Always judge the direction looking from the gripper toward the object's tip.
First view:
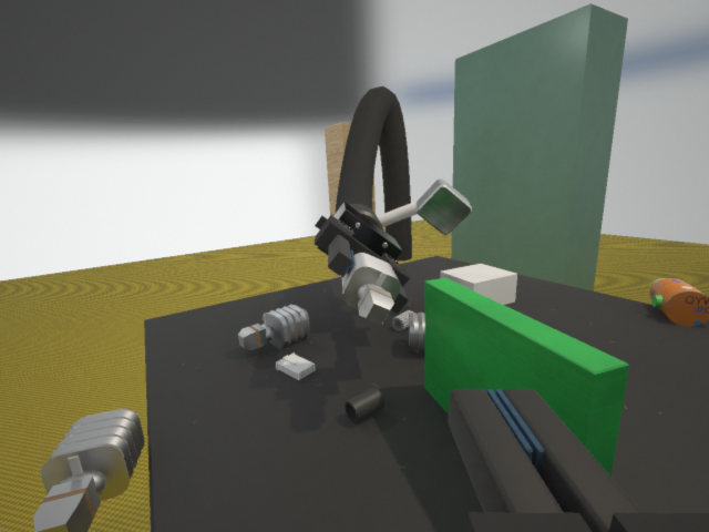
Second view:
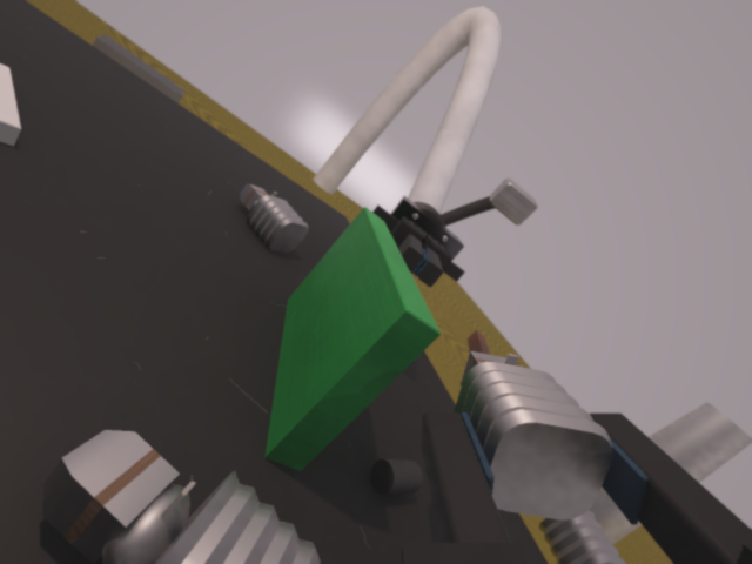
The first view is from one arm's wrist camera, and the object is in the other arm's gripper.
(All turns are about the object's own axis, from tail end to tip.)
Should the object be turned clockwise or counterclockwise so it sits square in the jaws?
Counterclockwise
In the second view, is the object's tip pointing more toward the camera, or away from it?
Away
